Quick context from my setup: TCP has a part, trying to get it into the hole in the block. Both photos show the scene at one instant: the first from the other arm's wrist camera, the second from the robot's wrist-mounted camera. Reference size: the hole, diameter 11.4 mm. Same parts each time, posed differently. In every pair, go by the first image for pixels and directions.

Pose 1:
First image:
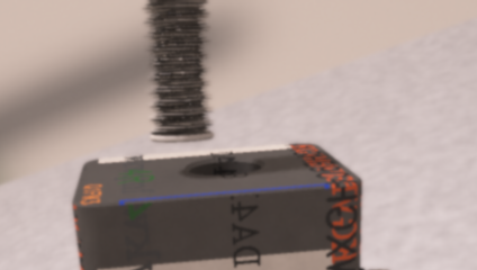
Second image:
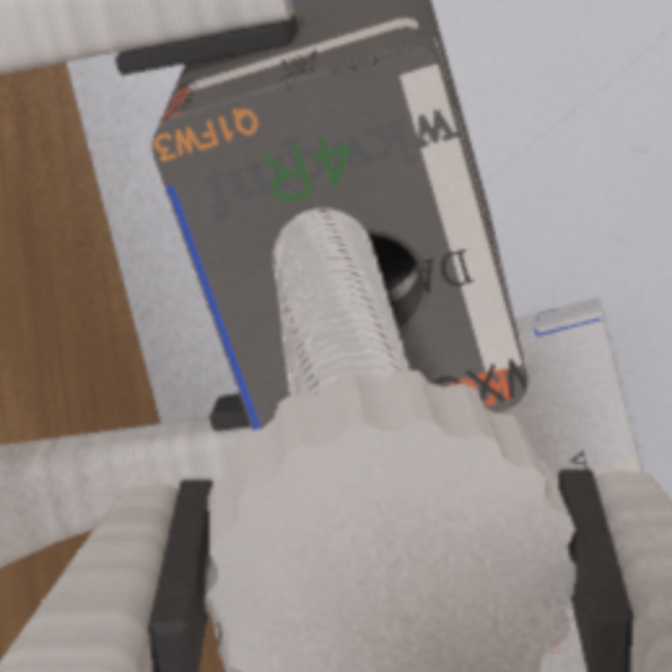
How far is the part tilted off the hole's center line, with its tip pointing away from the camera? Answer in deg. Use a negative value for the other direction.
-5

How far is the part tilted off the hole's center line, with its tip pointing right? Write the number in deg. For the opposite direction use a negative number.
-1

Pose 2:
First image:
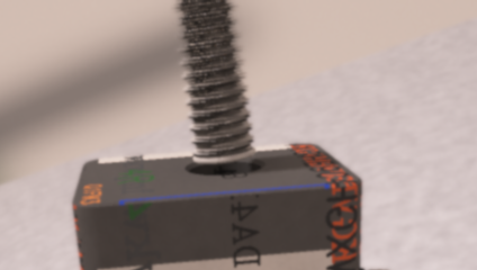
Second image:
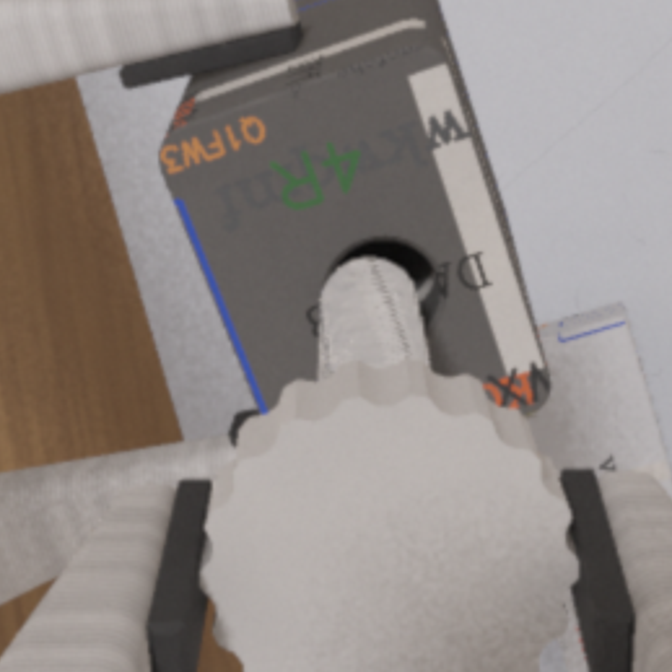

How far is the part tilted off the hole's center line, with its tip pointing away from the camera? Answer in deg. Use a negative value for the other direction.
-2

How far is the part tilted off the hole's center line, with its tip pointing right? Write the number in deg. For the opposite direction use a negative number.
5

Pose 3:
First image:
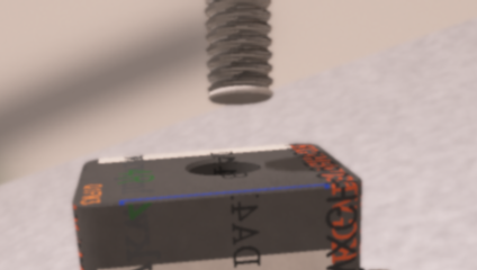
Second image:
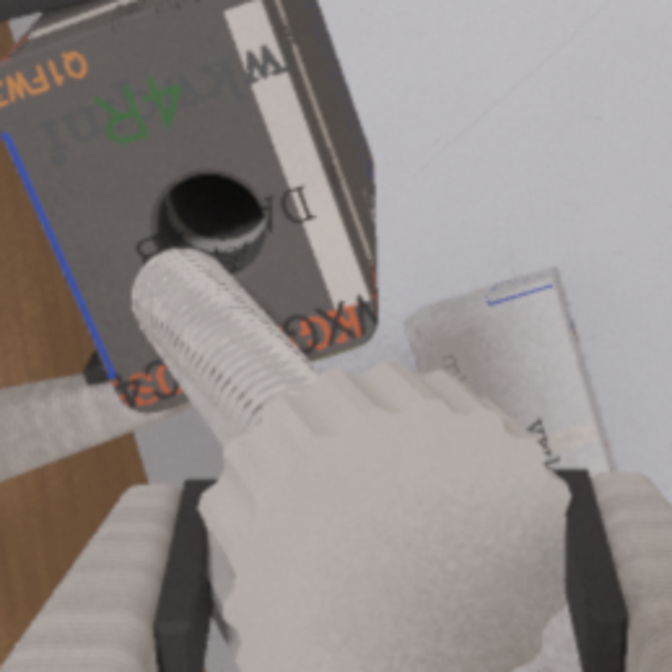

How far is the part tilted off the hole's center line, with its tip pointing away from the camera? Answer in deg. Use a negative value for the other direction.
-19

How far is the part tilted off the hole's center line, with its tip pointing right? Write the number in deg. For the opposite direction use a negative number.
0

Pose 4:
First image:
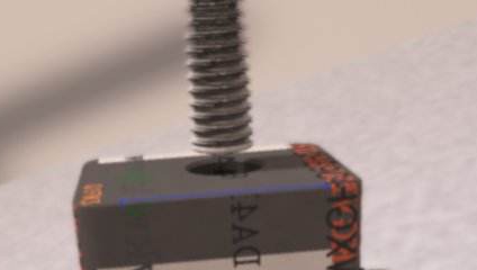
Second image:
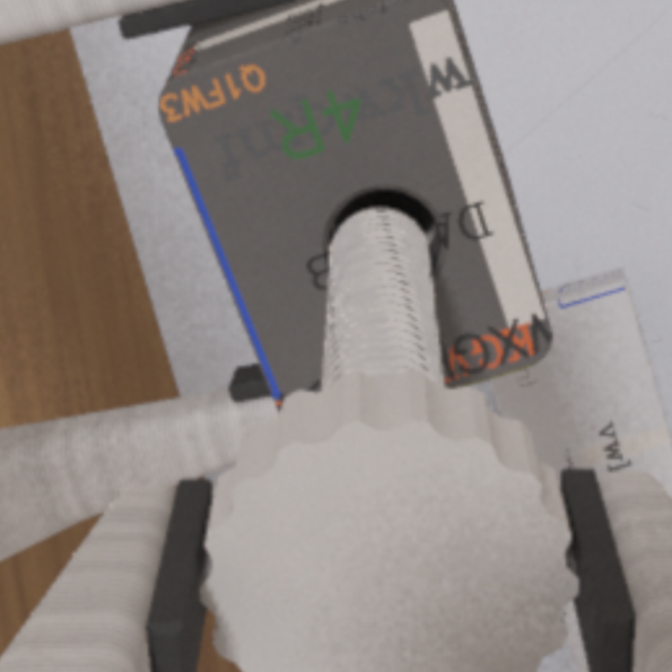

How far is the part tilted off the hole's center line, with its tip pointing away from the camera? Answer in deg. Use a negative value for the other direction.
0

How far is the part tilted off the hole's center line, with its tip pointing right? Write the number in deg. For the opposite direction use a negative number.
0

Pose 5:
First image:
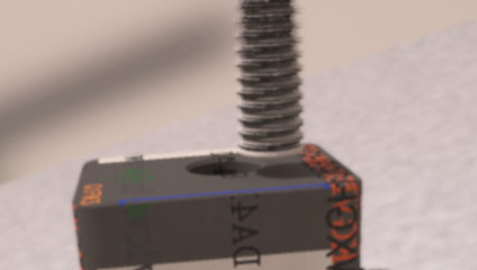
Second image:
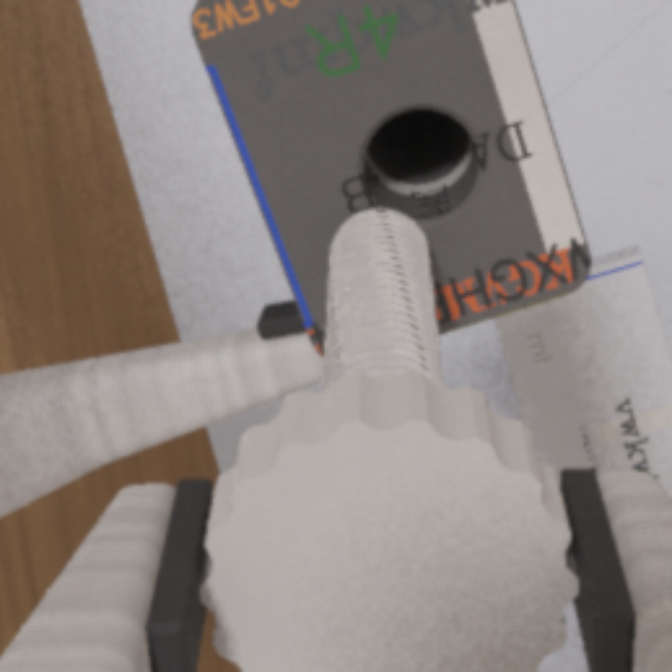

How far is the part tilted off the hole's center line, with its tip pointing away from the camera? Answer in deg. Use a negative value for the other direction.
0

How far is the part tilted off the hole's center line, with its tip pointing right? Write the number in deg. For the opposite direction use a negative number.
0
